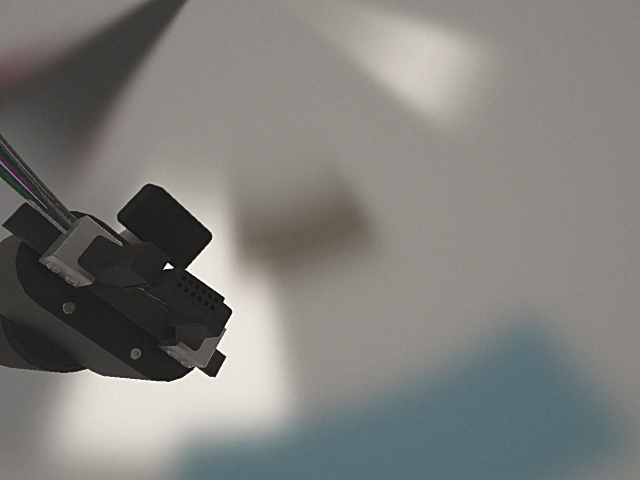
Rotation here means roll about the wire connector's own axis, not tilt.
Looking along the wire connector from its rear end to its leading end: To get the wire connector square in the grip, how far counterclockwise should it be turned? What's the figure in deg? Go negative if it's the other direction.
4.9

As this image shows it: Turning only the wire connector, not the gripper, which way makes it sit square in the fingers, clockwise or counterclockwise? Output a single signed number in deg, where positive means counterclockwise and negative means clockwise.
-4.9

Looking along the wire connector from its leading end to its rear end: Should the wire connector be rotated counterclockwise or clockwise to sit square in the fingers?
Clockwise

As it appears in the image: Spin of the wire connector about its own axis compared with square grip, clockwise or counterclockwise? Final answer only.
Counterclockwise
